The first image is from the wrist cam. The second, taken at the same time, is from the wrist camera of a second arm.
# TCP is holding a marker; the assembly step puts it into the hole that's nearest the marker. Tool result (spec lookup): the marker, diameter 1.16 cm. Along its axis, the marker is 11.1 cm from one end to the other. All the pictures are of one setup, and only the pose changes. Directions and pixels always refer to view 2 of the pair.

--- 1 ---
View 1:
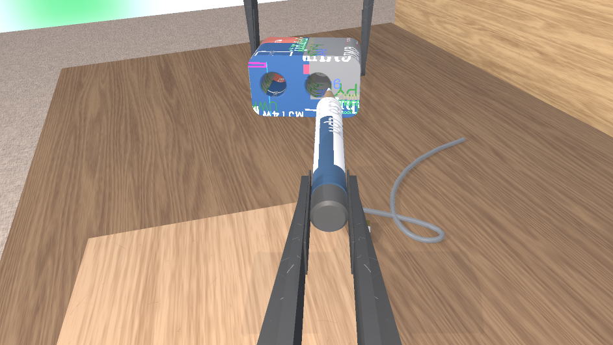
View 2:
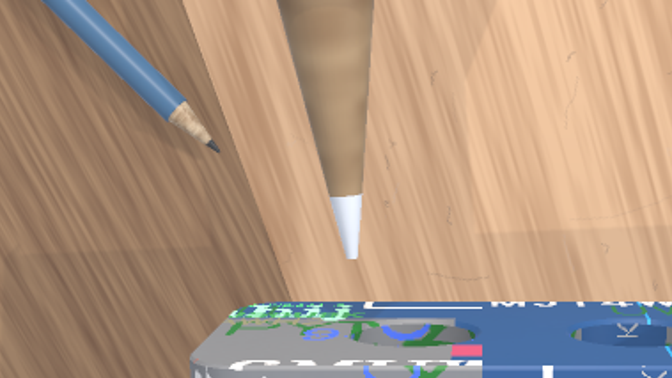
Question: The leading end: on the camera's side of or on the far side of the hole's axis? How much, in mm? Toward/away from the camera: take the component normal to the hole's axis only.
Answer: camera's side, 1.0 mm

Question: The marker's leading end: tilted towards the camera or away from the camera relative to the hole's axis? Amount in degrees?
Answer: away, 1°
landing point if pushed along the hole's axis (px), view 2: (355, 334)

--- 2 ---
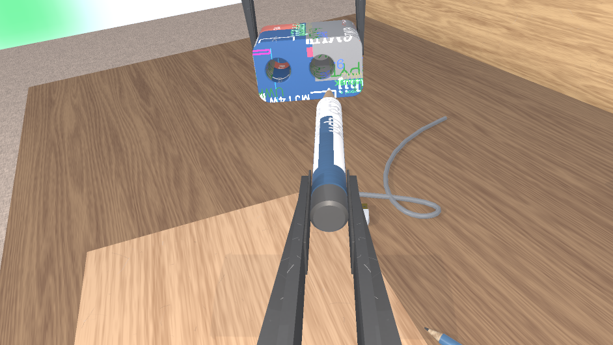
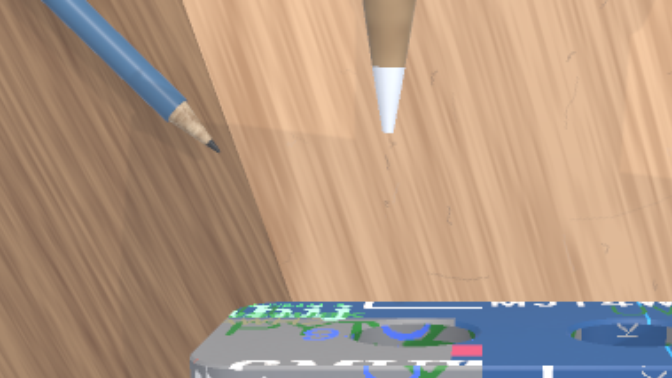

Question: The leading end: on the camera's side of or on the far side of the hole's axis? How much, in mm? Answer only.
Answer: far side, 4.6 mm

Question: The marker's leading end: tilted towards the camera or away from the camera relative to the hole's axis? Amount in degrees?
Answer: away, 2°
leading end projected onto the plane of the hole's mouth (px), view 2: (393, 323)

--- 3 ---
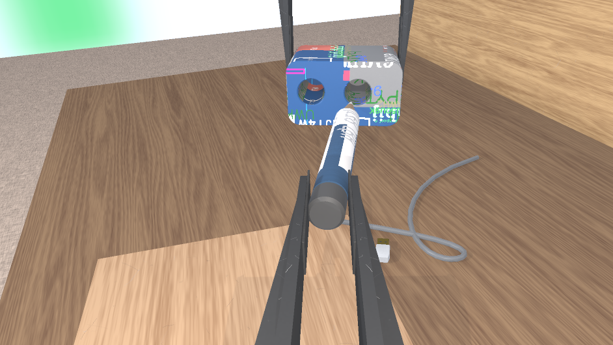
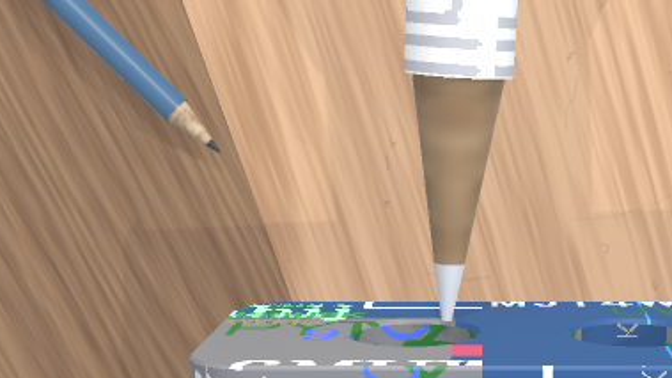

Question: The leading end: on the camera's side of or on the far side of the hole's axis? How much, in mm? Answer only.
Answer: far side, 5.2 mm

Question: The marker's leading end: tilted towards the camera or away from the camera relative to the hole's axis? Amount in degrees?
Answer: away, 3°
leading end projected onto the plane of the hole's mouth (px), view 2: (446, 322)
